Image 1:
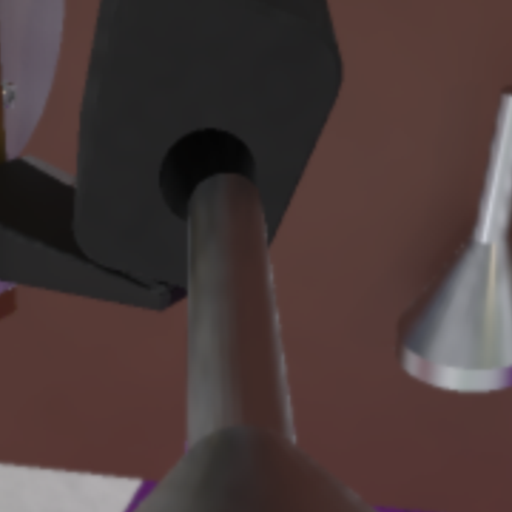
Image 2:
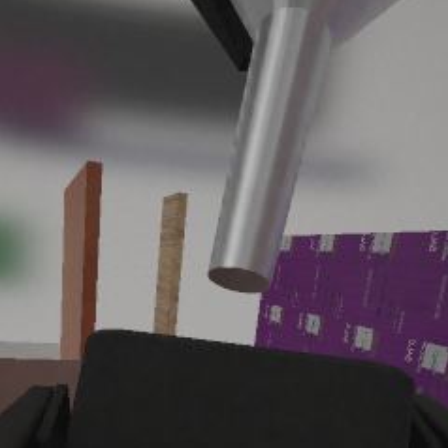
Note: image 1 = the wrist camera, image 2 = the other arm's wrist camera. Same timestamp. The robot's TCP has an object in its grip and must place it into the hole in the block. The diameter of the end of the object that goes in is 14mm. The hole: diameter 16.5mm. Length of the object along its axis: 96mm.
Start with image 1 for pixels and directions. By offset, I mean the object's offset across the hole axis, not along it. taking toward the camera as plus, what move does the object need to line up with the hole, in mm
-5 mm
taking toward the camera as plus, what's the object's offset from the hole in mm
+5 mm
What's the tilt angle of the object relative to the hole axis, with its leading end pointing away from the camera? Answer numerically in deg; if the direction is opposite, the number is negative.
-3
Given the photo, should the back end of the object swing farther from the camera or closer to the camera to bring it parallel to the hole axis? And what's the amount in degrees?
closer, 3 deg
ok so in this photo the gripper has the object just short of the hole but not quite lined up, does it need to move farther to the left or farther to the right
farther to the left
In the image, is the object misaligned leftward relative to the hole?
No
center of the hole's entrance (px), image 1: [208, 180]
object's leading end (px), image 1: [225, 208]
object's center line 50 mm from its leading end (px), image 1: [242, 479]
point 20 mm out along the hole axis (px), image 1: [214, 257]
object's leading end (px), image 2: [238, 280]
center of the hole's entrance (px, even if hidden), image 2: [256, 374]
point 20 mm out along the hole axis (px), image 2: [274, 263]
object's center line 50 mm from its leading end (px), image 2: [295, 29]
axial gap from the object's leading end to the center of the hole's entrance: 16 mm
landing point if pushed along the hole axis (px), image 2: [223, 370]
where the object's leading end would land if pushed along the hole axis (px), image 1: [219, 147]
